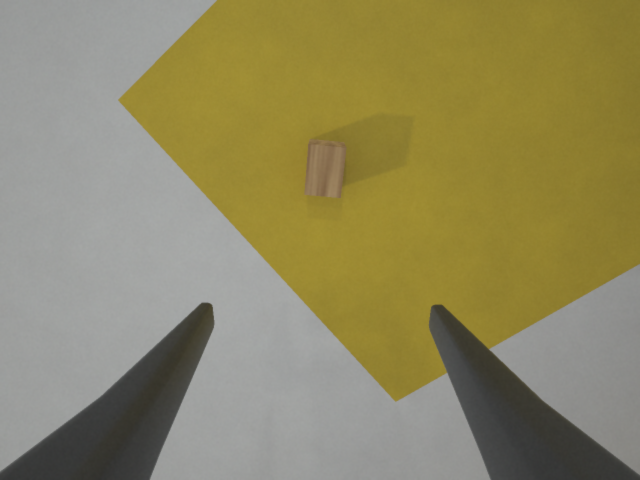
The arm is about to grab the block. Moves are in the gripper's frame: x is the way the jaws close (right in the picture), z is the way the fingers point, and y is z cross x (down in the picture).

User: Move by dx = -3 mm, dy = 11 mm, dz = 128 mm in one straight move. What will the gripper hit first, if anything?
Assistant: Nothing

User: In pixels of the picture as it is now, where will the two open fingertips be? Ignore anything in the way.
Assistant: [262, 224] and [373, 224]

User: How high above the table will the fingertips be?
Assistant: 34 mm
